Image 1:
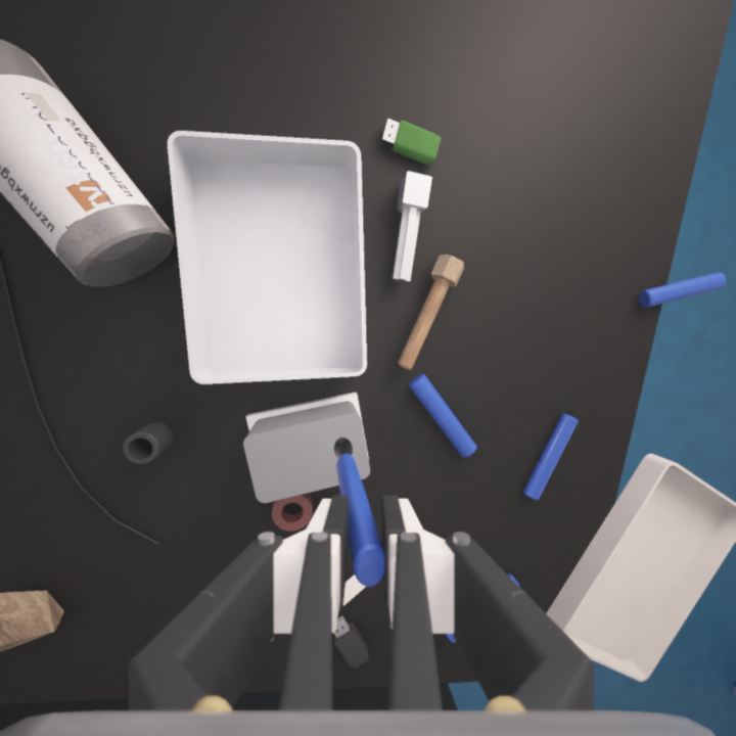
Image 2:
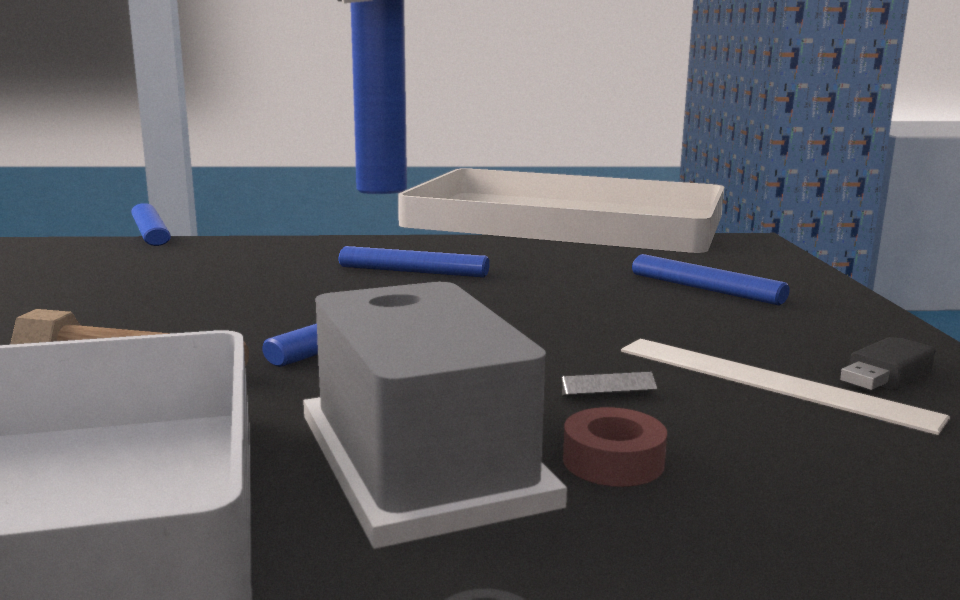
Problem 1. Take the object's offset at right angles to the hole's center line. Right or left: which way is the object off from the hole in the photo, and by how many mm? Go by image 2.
Left, 3.2 mm
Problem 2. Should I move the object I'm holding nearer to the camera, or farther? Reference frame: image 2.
I should move it farther.
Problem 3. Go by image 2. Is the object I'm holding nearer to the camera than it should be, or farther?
It's nearer than it should be.
